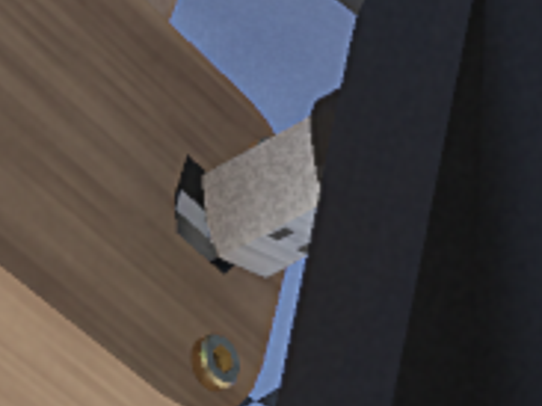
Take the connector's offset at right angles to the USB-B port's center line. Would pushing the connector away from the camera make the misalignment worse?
No
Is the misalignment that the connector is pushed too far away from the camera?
No
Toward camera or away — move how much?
2.6 mm away from the camera.
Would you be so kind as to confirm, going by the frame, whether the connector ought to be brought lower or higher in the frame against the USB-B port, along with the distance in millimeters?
Higher, 1.8 mm
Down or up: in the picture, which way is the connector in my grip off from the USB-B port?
down
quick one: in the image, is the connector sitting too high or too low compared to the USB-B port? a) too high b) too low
b
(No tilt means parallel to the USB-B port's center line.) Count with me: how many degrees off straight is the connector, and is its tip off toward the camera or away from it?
3 degrees, toward the camera.
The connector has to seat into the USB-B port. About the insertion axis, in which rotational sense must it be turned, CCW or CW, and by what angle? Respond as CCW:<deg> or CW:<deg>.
CW:20
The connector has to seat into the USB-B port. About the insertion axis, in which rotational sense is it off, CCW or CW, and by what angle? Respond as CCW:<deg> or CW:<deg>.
CCW:20
